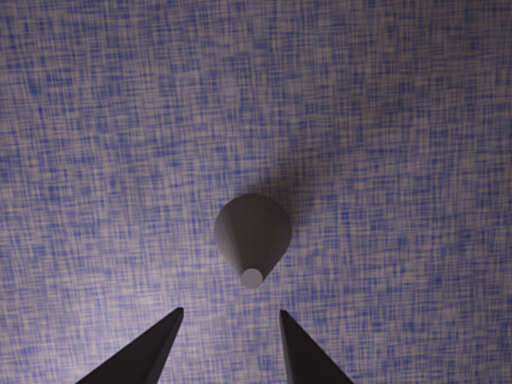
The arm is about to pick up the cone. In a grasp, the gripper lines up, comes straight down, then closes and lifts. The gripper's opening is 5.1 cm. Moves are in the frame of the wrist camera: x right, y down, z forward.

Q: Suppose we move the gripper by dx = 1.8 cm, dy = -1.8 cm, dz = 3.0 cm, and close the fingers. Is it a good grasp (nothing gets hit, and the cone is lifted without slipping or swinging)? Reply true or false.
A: true

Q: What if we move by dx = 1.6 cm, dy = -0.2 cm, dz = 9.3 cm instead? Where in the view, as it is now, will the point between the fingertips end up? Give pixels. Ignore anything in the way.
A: [259, 265]
